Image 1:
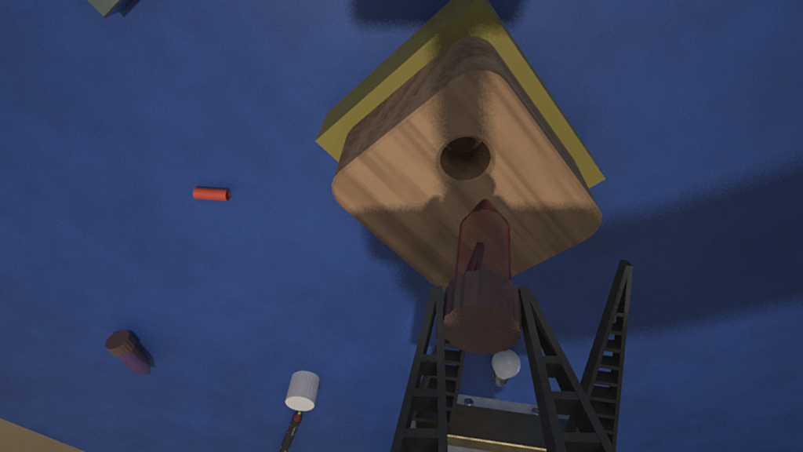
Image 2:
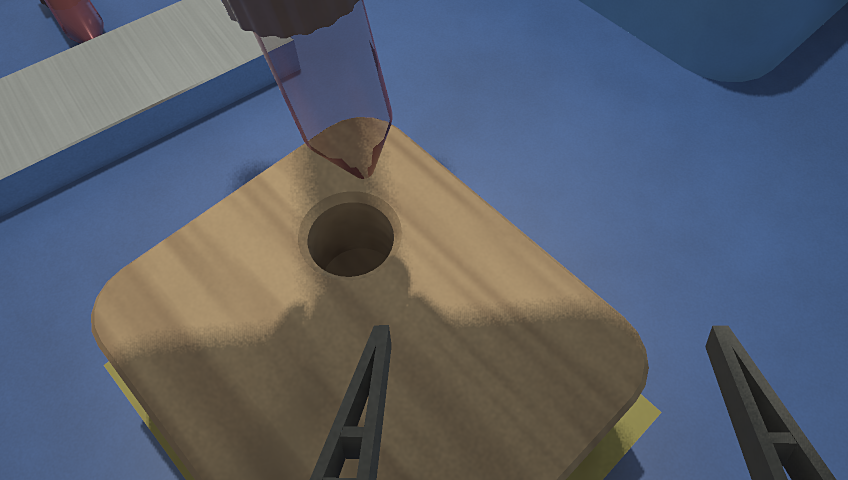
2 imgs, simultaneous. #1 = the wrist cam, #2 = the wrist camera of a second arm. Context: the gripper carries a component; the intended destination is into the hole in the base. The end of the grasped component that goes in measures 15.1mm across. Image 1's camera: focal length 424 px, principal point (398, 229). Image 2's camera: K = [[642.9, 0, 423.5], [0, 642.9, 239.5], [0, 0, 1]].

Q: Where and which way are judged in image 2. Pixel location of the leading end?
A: (364, 170)
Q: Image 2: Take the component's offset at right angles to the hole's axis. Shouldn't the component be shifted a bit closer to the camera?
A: No
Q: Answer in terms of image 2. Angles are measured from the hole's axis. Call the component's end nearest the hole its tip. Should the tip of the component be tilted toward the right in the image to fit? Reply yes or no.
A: no
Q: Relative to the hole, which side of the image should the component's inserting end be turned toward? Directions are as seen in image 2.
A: Left
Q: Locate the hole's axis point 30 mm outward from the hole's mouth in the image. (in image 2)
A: (331, 144)
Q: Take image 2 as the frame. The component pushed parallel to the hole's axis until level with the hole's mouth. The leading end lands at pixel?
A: (373, 238)
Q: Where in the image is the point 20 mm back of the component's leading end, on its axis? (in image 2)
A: (336, 93)
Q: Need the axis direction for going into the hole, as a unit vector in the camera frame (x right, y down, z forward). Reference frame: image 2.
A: [0.01, 0.50, 0.86]
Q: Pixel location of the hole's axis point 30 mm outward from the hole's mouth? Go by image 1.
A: (471, 211)
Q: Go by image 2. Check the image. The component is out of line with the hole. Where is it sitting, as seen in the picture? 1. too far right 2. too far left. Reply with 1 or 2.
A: 1
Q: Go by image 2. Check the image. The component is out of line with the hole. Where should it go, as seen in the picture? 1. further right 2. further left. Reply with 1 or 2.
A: 2
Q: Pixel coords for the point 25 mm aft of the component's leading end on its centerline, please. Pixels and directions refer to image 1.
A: (483, 256)
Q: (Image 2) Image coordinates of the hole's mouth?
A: (349, 234)
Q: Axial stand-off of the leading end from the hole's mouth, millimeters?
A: 24.1 mm
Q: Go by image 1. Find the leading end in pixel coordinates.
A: (485, 203)
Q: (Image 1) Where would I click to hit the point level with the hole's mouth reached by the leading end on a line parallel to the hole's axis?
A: (478, 164)
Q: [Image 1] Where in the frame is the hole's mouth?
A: (465, 161)
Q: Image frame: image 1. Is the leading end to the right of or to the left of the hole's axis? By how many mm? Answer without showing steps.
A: right, 4.7 mm
